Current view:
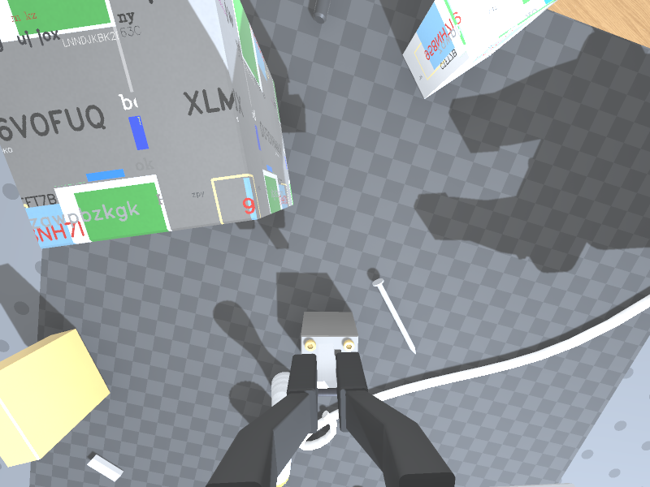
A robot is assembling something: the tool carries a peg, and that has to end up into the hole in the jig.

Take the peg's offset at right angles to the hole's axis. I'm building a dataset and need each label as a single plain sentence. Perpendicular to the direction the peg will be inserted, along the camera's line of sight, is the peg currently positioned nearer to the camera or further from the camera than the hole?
It is positioned nearer to the camera.
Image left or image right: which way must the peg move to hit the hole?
Image right
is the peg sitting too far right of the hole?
no
